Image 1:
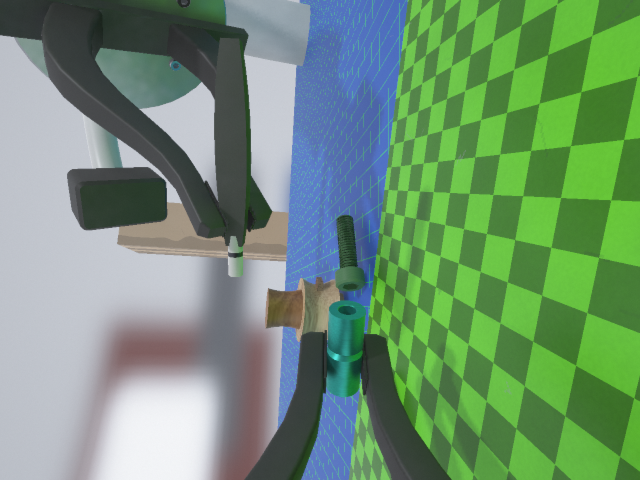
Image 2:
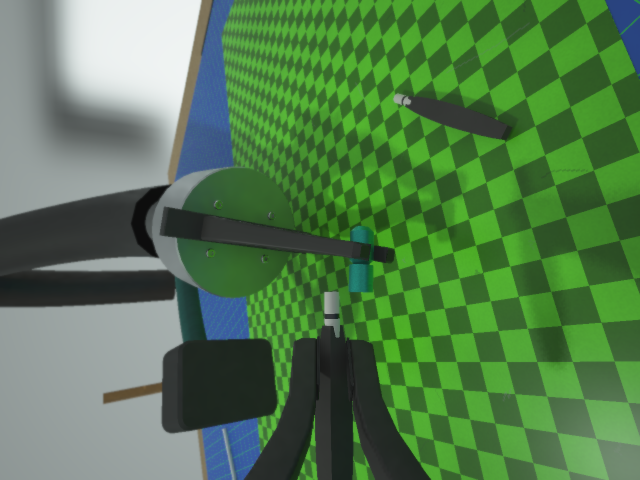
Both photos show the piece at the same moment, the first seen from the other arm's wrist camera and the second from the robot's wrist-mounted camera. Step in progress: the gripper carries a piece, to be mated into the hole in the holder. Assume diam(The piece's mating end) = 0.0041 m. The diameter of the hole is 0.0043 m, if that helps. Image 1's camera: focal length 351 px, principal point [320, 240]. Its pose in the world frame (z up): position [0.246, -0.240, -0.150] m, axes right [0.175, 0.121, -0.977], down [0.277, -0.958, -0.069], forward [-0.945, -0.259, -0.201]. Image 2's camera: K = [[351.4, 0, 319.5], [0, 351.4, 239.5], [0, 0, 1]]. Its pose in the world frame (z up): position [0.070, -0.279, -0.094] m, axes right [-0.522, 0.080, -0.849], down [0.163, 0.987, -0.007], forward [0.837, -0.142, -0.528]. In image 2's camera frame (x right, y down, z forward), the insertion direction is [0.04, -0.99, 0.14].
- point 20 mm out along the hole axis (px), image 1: [352, 230]
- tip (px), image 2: [331, 291]
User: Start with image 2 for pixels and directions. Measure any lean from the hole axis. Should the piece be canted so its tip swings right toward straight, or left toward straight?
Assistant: Right
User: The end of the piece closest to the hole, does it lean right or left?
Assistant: It leans left.
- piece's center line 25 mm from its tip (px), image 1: [234, 186]
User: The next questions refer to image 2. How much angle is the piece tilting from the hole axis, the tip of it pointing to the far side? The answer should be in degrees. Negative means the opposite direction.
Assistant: 2
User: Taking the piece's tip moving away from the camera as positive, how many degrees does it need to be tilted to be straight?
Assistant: -2°
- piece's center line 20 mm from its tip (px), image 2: [333, 368]
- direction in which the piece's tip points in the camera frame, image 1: [-0.05, 0.96, 0.28]
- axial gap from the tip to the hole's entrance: 0.3 mm
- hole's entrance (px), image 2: [360, 292]
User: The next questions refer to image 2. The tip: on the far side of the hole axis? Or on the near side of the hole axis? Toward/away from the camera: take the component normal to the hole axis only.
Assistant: near side
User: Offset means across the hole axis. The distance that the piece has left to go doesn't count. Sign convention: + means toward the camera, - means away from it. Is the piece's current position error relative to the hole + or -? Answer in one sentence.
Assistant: The error is +.
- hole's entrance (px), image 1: [347, 309]
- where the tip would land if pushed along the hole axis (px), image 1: [235, 275]
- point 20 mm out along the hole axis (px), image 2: [359, 348]
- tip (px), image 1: [235, 274]
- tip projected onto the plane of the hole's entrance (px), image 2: [331, 290]
